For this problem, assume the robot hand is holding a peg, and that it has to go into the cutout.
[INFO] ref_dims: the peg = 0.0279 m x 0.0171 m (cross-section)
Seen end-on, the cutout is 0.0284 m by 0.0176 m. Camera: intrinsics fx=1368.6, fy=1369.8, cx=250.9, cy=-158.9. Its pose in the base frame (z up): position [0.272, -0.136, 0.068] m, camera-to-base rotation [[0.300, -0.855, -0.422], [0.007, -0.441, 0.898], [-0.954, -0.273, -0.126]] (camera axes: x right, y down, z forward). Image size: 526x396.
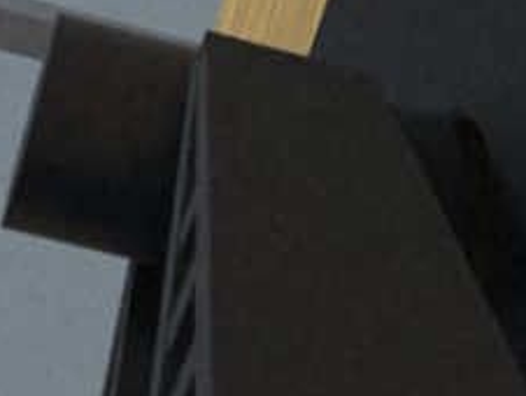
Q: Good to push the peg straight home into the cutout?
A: Yes. It's lined up and straight, so push it straight in.
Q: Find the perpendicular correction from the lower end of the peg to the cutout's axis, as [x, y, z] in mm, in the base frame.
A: [0.0, 0.0, 0.0]
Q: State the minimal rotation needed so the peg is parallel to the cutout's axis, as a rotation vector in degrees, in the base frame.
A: [0, 0, 0]
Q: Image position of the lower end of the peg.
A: (431, 216)
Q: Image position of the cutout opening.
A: (452, 221)
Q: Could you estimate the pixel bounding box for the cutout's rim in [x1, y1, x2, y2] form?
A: [419, 116, 490, 340]
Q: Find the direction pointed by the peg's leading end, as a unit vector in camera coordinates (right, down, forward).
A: [0.95, 0.27, 0.13]
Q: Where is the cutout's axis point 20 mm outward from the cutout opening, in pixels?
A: (268, 175)
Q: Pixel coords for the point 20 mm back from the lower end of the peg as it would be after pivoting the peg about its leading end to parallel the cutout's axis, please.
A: (247, 169)
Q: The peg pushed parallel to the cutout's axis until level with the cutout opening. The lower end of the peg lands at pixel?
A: (452, 221)
